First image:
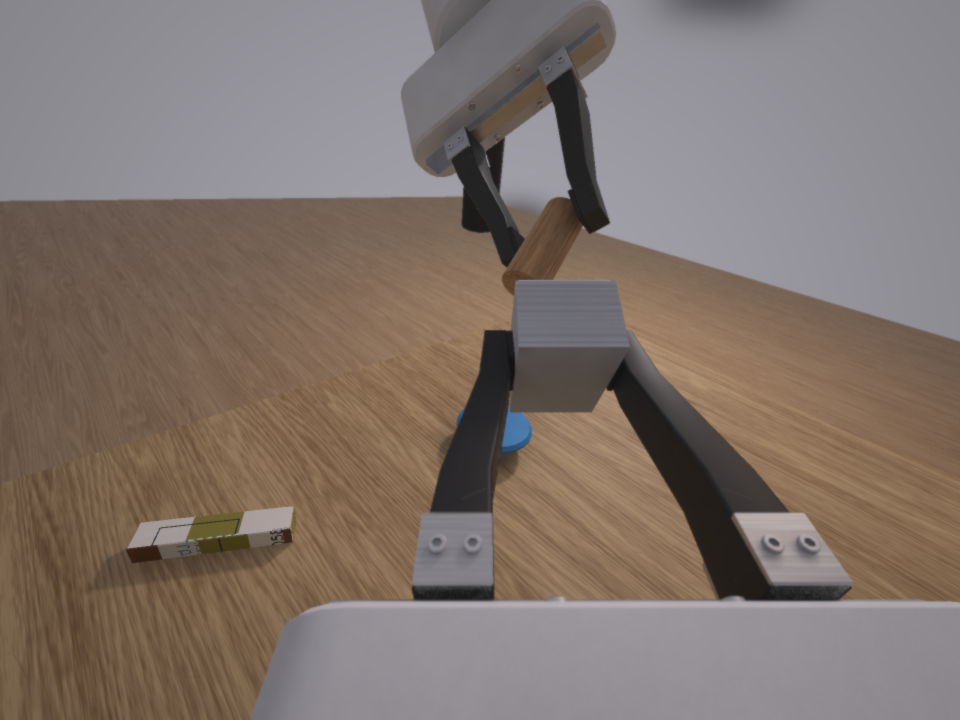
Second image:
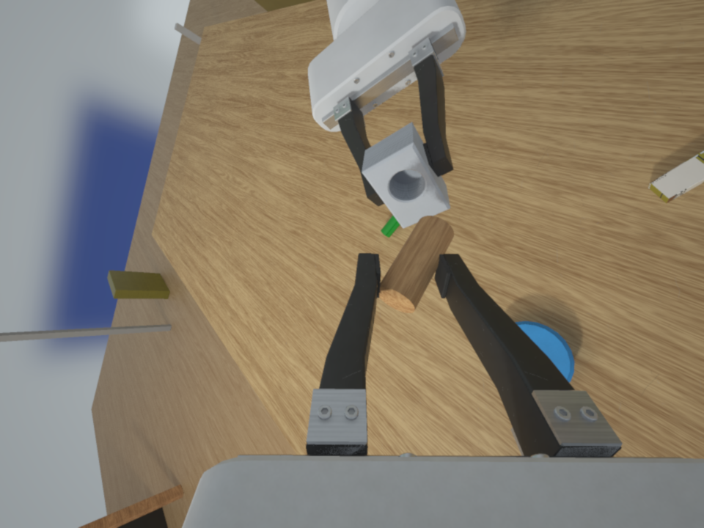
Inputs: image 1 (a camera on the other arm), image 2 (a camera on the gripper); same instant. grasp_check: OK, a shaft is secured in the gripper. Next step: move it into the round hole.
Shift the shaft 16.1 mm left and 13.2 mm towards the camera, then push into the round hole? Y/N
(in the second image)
No. Swing the shaft's rear end 28 degrees right and 7 degrees towards the camera, pivoting on its leading end. Then make that move, and guide it straight in.
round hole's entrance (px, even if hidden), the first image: x=551, y=315
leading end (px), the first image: x=522, y=287
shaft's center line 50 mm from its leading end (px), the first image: x=561, y=221
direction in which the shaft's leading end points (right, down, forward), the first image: [-0.47, 0.80, -0.37]
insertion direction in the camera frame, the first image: [0.00, 0.86, -0.51]
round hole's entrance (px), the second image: x=406, y=186
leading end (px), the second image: x=435, y=229
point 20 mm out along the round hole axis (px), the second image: x=407, y=204
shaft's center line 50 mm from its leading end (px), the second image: x=399, y=292
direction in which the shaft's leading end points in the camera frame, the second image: [0.52, -0.75, 0.41]
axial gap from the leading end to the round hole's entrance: 31.6 mm
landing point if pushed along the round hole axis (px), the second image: x=431, y=199
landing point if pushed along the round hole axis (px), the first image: x=525, y=338
